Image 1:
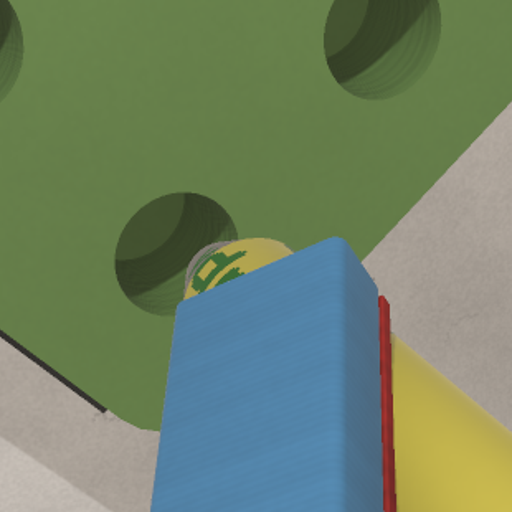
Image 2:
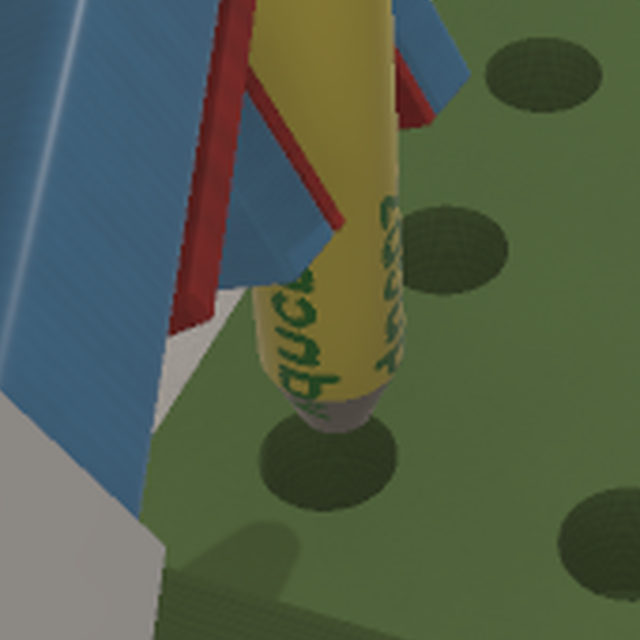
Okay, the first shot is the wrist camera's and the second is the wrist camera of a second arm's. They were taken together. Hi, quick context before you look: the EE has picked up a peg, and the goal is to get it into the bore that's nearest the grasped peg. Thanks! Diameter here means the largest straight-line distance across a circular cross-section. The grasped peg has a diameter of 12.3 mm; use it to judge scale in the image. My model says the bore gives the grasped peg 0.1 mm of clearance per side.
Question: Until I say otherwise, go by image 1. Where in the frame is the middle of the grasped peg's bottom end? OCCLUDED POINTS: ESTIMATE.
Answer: [218, 275]

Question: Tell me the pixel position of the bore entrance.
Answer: [178, 255]

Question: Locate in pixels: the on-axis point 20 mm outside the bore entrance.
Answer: [261, 342]

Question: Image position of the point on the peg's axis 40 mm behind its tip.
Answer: [434, 487]

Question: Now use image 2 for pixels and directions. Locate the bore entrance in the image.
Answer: [328, 457]

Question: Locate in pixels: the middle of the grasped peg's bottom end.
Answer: [336, 406]

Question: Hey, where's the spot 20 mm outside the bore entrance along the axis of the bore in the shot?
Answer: [311, 300]

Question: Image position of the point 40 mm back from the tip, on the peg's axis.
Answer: [308, 33]

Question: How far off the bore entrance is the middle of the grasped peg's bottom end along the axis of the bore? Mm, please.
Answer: 7.5 mm

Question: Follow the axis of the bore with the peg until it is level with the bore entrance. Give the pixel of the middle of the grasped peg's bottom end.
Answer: [341, 462]

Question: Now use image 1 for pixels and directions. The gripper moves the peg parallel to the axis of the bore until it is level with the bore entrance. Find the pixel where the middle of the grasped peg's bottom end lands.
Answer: [189, 245]

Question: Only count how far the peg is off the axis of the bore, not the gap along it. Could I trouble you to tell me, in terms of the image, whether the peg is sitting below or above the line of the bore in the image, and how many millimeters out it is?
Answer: Above, 0.8 mm

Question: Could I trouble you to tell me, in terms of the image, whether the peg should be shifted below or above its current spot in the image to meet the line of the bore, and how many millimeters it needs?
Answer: Below, 0.8 mm

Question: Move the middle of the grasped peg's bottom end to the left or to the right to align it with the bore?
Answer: left

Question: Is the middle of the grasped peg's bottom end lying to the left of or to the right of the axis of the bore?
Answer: right

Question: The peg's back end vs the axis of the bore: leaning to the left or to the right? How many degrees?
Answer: left, 1°

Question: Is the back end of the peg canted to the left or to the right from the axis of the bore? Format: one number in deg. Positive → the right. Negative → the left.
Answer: -1

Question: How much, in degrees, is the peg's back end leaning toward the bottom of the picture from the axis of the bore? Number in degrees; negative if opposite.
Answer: -1
